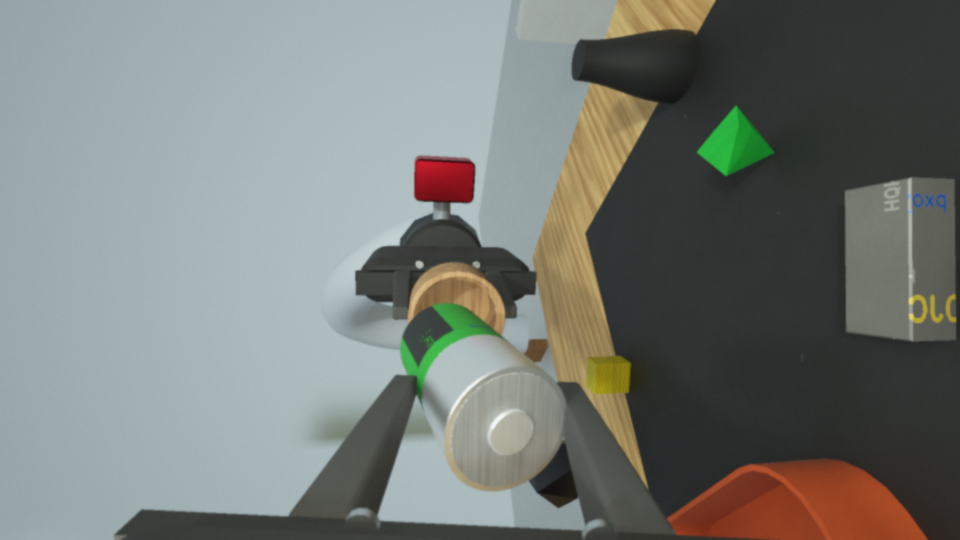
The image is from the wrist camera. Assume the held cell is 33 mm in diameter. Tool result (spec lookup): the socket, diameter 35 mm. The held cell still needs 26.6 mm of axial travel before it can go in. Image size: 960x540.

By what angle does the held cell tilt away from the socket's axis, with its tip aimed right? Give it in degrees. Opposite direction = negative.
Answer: -12

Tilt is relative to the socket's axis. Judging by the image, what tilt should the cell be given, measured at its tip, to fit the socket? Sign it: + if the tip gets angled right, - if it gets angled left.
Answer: 12°
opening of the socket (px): (457, 319)
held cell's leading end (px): (443, 345)
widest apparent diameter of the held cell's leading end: 89 px
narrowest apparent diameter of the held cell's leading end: 79 px
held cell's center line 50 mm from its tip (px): (492, 409)
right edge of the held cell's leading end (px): (484, 332)
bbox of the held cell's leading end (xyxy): [400, 302, 484, 386]
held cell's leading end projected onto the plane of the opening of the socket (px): (440, 322)
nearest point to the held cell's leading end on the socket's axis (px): (463, 341)
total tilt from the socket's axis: 12°
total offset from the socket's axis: 7 mm
